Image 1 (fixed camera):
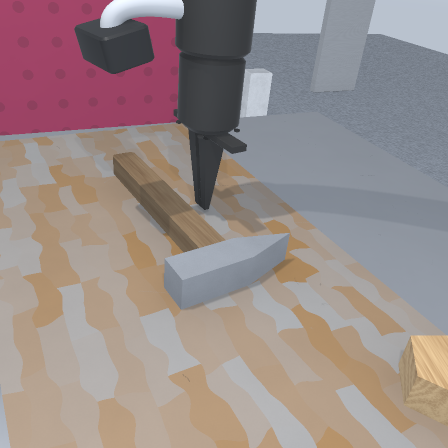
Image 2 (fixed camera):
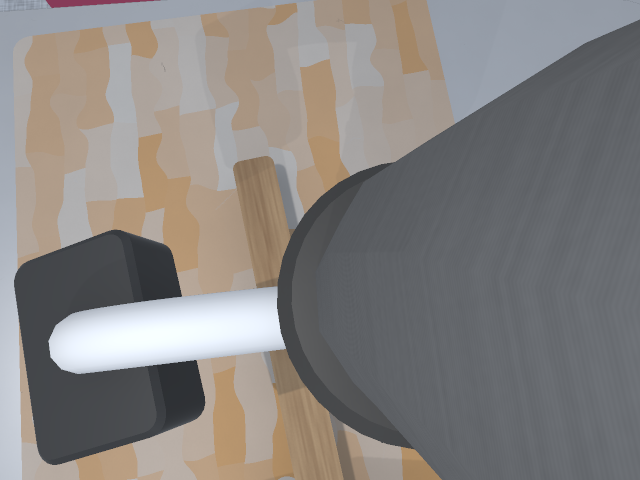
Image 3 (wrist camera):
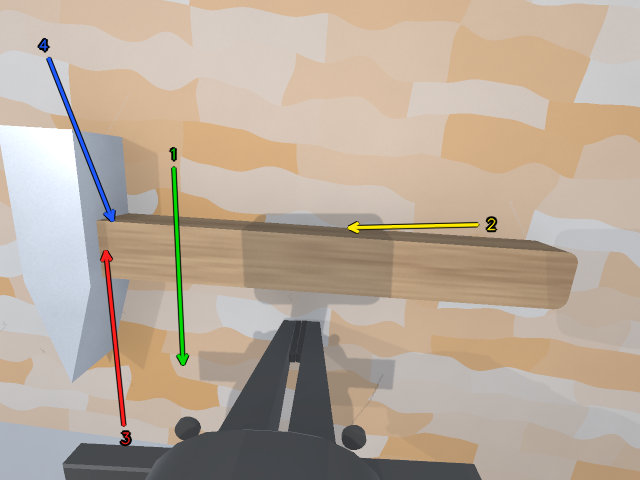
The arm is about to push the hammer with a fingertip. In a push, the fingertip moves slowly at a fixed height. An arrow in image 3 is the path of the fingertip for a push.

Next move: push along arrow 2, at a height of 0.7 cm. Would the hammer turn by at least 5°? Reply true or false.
false
